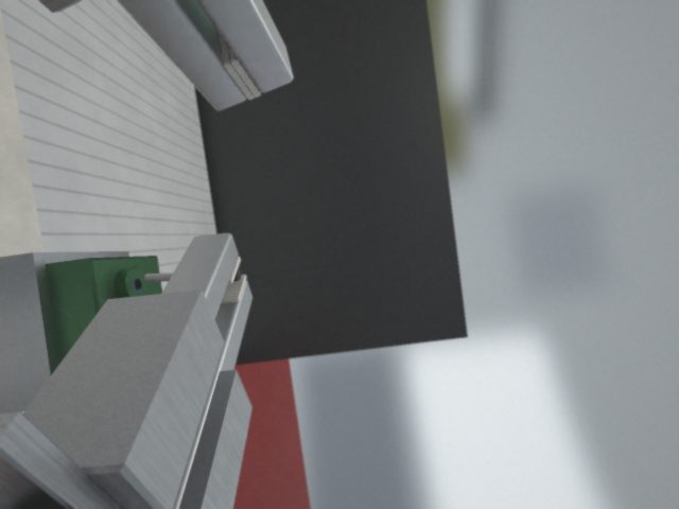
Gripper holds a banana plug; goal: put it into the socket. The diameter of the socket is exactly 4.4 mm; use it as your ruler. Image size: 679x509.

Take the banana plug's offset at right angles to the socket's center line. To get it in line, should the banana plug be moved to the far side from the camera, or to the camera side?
To the far side from the camera, 5 mm.
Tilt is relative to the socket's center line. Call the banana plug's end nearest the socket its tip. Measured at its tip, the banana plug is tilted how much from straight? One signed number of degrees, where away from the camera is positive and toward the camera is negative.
+2°
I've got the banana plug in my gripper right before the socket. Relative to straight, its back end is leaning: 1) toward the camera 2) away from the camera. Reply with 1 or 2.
1
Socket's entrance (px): (138, 284)
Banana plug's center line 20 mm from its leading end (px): (186, 276)
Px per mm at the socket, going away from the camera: 1.3
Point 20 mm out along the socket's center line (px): (177, 279)
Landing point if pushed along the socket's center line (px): (131, 280)
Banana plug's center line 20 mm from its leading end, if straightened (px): (186, 272)
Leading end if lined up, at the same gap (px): (152, 282)
